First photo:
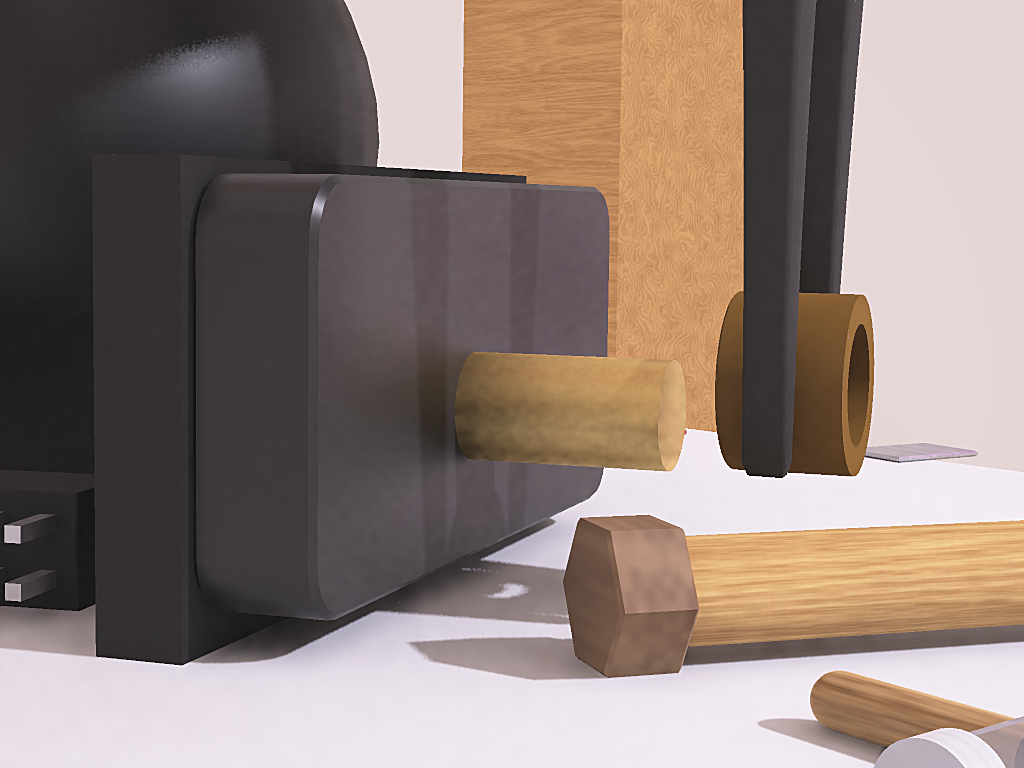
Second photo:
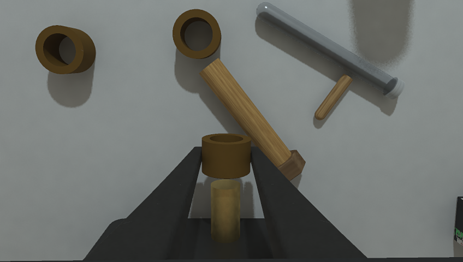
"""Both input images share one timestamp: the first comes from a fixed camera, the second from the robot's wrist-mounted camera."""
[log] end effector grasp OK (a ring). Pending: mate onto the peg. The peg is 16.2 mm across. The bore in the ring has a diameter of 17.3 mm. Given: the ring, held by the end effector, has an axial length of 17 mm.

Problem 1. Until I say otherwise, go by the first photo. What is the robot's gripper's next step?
Shift the ring 5.5 mm toward the bottom of the picture and 0.9 mm to the far side. Then slide it straight on.
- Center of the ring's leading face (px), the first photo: [736, 380]
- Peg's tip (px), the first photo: [672, 415]
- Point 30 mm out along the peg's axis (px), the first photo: [881, 426]
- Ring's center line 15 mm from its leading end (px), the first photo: [841, 384]
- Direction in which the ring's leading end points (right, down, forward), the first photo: [-0.94, -0.04, 0.34]
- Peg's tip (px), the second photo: [225, 184]
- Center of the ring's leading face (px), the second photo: [225, 171]
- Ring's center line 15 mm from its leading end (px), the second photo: [226, 143]
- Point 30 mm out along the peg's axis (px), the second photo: [225, 130]
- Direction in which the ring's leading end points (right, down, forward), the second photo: [-0.02, 0.98, 0.20]
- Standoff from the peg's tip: 9.3 mm
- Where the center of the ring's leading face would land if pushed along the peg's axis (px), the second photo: [225, 187]
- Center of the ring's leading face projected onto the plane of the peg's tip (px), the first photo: [672, 377]
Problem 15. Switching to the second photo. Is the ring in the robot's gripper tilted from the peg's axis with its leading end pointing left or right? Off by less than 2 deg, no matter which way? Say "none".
none
